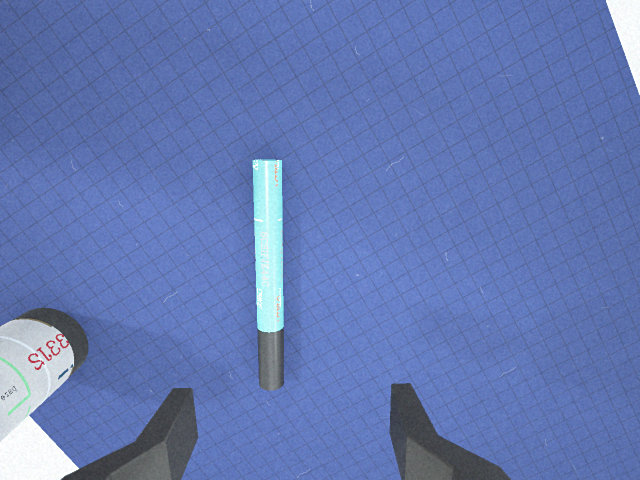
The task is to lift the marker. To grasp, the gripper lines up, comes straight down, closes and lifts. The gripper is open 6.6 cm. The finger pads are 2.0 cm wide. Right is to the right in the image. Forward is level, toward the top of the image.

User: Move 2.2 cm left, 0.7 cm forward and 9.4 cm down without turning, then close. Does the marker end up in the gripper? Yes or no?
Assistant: No

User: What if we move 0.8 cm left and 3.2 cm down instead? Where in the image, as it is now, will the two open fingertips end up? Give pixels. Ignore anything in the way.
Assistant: (199, 361) and (356, 358)

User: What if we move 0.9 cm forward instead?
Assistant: (193, 391) and (391, 387)
